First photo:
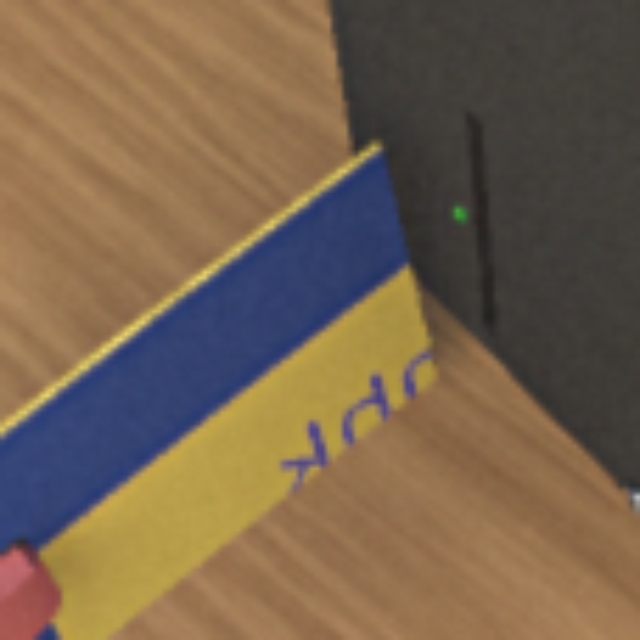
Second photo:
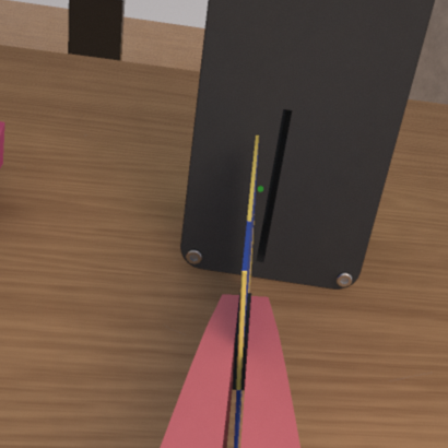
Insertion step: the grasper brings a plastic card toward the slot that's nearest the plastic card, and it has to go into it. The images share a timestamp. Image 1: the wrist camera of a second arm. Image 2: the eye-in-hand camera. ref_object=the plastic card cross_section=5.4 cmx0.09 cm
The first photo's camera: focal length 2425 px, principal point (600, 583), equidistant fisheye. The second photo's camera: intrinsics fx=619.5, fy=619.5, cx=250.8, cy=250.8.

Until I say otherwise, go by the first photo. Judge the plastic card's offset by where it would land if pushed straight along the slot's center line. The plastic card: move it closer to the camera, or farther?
Closer
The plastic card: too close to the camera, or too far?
Too far
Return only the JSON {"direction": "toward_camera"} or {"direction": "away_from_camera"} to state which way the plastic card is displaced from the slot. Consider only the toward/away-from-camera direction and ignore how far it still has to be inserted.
{"direction": "away_from_camera"}
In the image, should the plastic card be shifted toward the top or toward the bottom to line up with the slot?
Toward the bottom
